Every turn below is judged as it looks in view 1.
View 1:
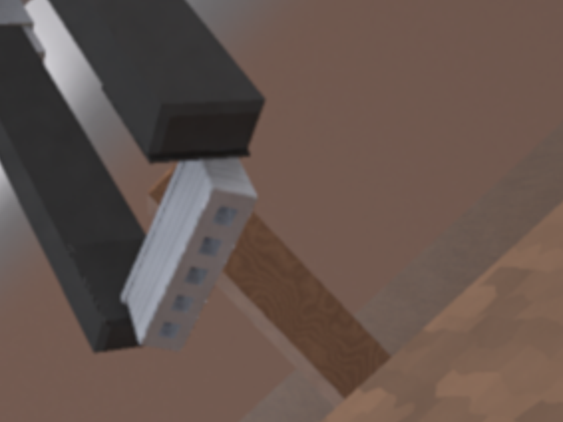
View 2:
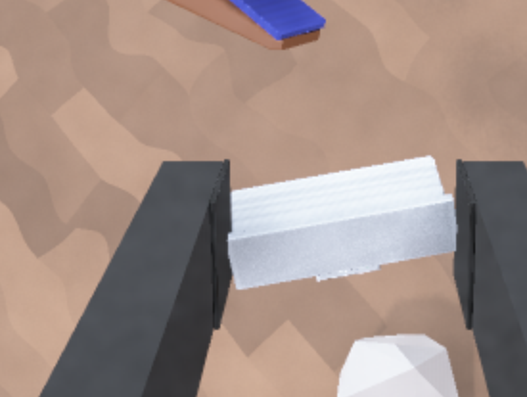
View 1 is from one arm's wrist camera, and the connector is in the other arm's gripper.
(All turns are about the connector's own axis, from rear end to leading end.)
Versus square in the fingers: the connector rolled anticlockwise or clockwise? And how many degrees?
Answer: clockwise, 9°
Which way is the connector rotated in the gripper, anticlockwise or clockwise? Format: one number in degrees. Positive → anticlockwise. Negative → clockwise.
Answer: -9
